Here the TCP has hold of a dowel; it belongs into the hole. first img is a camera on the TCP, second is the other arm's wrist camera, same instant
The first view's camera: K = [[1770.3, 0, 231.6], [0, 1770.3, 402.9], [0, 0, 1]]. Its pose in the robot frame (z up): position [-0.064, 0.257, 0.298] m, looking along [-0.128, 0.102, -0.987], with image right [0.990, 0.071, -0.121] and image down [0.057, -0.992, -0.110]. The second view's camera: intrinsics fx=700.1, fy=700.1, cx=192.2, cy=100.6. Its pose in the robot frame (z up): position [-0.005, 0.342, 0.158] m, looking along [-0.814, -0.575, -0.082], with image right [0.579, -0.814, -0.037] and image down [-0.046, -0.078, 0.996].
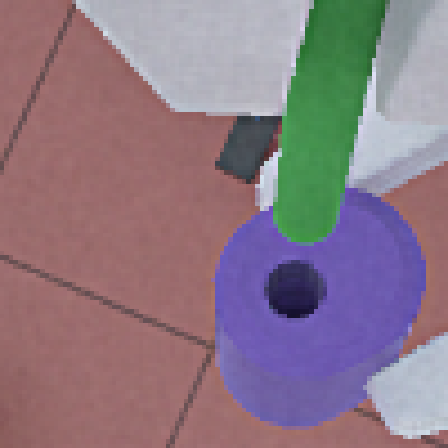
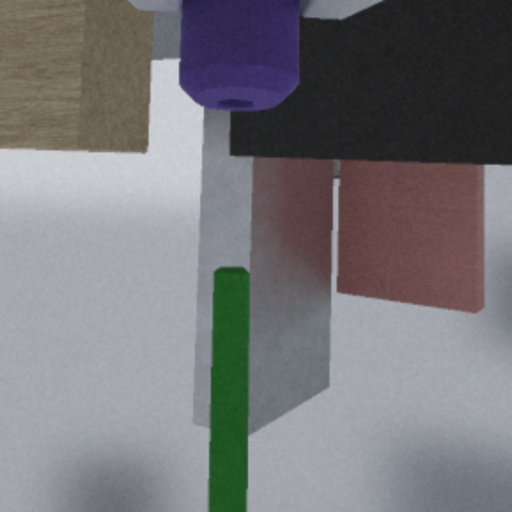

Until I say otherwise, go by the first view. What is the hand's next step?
It's lined up and straight, so guide it straight in.
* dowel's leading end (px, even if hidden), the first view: (305,215)
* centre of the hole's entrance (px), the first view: (294,288)
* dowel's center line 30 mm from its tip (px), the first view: (331,62)
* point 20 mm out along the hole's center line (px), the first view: (304,221)
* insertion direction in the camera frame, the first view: [0.00, 0.18, 0.98]
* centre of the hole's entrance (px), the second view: (235,104)
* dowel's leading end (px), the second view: (231,266)
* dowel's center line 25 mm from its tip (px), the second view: (228,479)
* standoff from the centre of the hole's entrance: 0.0215 m
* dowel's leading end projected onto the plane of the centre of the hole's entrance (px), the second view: (235,104)
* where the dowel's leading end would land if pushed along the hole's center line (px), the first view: (294,288)
